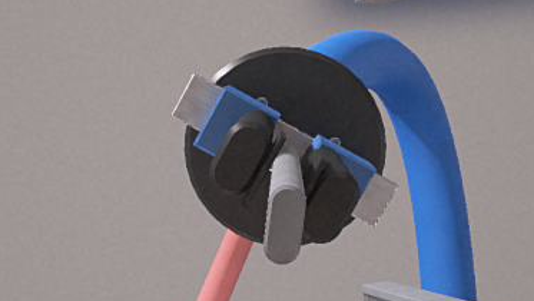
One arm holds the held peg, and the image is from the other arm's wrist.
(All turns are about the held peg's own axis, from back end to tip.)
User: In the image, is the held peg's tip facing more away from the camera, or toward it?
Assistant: toward
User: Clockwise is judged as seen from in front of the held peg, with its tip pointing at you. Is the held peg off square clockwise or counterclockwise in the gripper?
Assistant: counterclockwise
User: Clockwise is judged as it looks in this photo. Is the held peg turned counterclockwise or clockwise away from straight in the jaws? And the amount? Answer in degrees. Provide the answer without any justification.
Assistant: counterclockwise, 22°
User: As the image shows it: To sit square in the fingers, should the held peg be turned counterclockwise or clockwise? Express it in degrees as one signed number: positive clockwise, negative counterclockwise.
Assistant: 22
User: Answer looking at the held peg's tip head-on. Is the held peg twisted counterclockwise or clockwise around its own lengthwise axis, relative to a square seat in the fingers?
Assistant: counterclockwise
